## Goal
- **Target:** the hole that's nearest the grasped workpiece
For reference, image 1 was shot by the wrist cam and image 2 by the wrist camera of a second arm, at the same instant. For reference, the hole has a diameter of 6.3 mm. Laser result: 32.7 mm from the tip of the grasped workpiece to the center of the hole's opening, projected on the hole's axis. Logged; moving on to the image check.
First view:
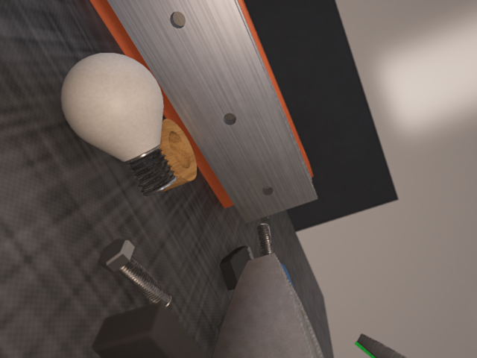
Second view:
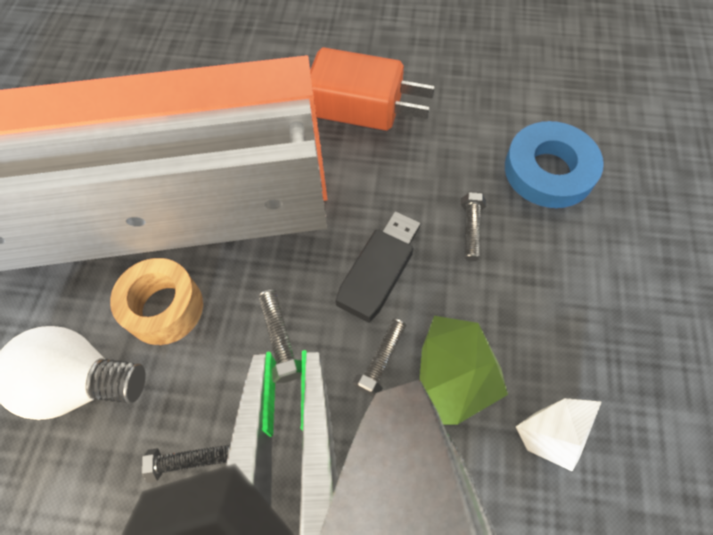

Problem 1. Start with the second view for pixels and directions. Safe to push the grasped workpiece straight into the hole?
Not yet. Swing the grasped workpiece's tail end 10 degrees left, pivoting on its leading end. Move the grasped workpiece 4.2 mm right and 3.0 mm towards the camera. Then guide it straight in.
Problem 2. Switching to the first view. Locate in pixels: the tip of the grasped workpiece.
(263,227)
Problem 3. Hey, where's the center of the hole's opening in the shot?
(267,190)
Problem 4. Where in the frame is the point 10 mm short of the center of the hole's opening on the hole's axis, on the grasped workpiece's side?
(268,202)
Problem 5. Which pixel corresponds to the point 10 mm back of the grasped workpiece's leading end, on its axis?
(265,245)
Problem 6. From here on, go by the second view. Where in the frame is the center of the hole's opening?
(273,204)
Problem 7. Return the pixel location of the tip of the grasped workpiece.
(267,293)
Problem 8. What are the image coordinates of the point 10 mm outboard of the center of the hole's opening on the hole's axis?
(275,228)
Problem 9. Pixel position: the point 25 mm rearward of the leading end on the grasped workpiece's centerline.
(286,365)
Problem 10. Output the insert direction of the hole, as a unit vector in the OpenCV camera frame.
[-0.14, -0.89, 0.44]
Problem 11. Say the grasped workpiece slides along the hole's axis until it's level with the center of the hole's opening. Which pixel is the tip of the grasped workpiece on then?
(261,209)
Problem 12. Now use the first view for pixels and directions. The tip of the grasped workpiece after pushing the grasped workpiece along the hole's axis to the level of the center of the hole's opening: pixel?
(260,186)
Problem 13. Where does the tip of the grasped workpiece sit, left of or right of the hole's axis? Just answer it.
left
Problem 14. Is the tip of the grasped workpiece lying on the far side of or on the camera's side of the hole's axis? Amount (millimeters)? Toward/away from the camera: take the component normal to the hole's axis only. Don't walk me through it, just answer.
camera's side, 3.5 mm
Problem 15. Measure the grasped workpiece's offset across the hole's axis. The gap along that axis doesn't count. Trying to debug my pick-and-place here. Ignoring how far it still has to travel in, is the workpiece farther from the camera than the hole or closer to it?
Closer
